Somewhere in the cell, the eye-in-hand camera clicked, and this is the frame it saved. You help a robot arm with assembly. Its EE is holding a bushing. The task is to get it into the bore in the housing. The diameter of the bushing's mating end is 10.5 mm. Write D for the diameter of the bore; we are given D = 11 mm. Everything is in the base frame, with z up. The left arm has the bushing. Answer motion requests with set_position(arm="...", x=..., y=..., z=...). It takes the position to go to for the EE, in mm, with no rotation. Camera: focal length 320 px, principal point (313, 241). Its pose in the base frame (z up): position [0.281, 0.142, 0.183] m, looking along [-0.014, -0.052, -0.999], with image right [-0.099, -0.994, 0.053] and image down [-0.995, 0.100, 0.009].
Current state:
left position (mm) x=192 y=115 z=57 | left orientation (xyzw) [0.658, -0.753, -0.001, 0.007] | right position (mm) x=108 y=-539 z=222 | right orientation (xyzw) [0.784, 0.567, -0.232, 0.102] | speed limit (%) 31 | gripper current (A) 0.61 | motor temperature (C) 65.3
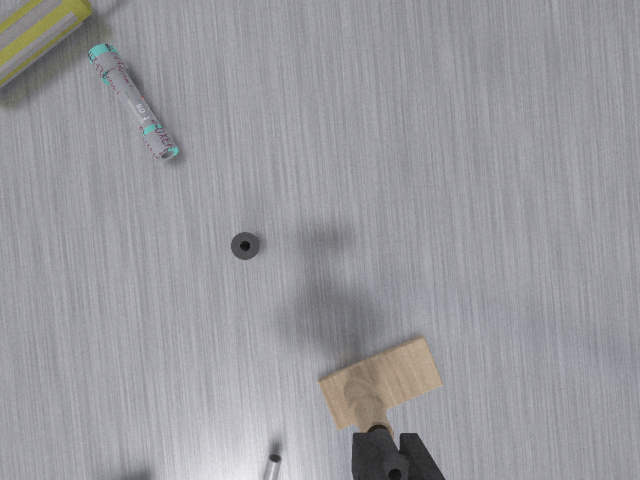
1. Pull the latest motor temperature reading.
65.3 C
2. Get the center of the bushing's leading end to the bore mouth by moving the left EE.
set_position(arm="left", x=192, y=115, z=54)
